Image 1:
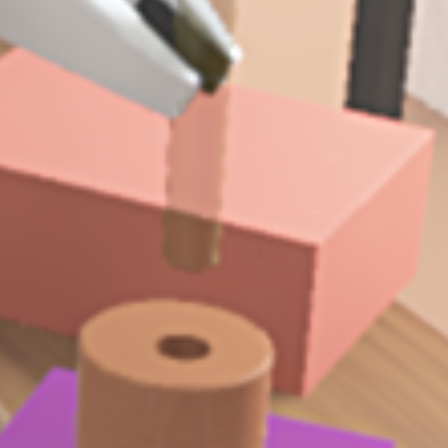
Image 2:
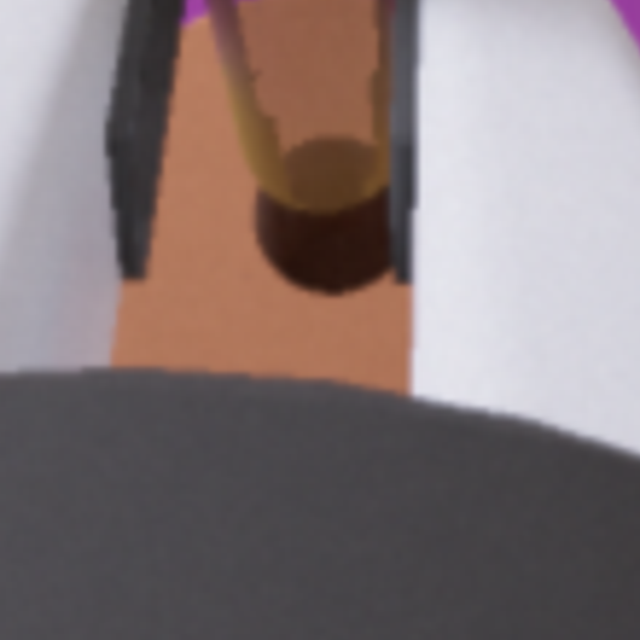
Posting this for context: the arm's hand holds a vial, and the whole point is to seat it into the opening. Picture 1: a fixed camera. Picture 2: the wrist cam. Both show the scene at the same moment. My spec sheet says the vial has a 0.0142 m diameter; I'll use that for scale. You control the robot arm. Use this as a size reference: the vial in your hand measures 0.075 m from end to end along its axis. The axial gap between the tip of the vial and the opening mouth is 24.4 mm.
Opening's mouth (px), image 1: (182, 347)
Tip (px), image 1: (189, 261)
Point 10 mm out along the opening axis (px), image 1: (185, 312)
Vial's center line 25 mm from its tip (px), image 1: (195, 168)
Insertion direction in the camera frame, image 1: [-0.10, 0.81, 0.58]
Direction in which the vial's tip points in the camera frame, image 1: [-0.10, 0.81, 0.58]
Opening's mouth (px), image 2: (333, 214)
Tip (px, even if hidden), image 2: (324, 131)
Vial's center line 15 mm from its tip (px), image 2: (315, 71)
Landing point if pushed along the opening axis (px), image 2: (335, 212)
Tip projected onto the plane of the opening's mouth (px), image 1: (183, 347)
